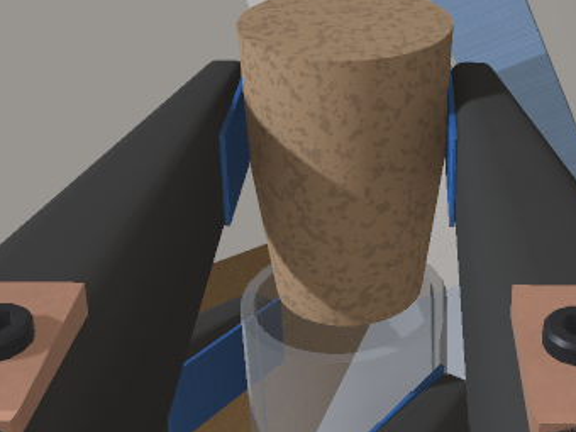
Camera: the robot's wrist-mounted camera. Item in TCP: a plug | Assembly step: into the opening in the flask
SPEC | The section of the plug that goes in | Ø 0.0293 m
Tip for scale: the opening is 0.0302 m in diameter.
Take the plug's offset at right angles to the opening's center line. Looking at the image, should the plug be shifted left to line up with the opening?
Yes
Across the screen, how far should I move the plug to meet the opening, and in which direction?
1.1 mm to the left
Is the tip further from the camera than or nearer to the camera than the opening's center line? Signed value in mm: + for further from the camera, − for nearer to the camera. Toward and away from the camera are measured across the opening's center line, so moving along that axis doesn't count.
-5.2
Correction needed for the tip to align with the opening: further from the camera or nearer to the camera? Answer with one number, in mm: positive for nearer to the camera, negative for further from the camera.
-5.2
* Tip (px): [349, 282]
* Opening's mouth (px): [344, 297]
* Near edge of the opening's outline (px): [346, 353]
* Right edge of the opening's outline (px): [433, 291]
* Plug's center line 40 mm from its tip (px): [346, 50]
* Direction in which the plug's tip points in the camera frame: [-0.01, 0.92, 0.38]
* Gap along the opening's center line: 6.3 mm
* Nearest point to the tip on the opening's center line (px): [342, 265]
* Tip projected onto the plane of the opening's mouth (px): [351, 315]
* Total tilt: 1°
